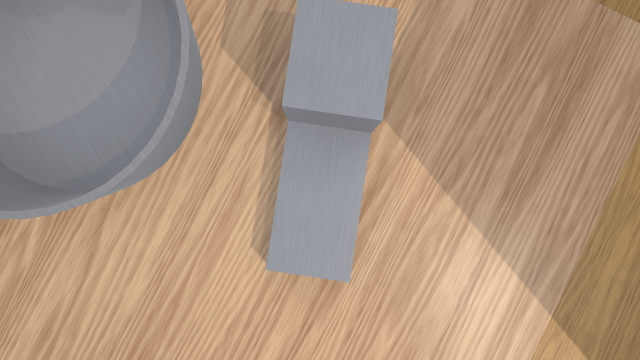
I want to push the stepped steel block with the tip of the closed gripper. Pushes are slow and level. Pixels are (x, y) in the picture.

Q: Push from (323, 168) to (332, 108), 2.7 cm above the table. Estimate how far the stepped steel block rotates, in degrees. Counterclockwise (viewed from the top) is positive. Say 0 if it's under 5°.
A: 0
